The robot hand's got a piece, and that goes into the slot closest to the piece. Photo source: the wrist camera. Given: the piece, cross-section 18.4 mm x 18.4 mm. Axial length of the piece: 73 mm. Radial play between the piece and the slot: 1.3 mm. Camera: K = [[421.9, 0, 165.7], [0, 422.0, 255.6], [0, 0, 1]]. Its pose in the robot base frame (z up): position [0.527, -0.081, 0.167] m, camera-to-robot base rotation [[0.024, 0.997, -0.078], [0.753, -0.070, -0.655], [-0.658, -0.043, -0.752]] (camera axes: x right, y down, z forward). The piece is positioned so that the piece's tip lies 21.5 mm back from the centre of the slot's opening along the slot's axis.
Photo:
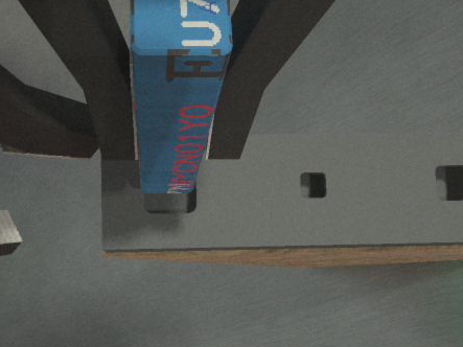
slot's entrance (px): [170, 187]
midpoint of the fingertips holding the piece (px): [170, 141]
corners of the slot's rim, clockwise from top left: [143, 162], [195, 161], [196, 213], [144, 213]
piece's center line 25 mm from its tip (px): [169, 135]
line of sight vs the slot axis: 14°
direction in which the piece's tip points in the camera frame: [-0.03, 0.20, 0.98]
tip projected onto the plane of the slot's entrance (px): [165, 184]
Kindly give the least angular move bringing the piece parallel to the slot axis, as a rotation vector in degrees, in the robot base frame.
[0, 5, -5]
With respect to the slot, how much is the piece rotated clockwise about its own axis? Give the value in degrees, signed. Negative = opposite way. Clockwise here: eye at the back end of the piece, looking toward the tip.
0
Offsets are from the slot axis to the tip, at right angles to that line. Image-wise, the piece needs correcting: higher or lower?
Lower
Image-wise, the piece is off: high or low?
High
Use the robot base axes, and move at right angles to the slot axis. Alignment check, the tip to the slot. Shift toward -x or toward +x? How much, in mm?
1 mm +x
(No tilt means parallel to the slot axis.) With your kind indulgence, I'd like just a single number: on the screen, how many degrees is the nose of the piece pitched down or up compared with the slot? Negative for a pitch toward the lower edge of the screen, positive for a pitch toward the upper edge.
-7°
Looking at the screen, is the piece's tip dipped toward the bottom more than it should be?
Yes
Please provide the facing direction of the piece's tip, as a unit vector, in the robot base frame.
[0.12, -0.68, -0.72]
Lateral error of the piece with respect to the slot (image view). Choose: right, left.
Left
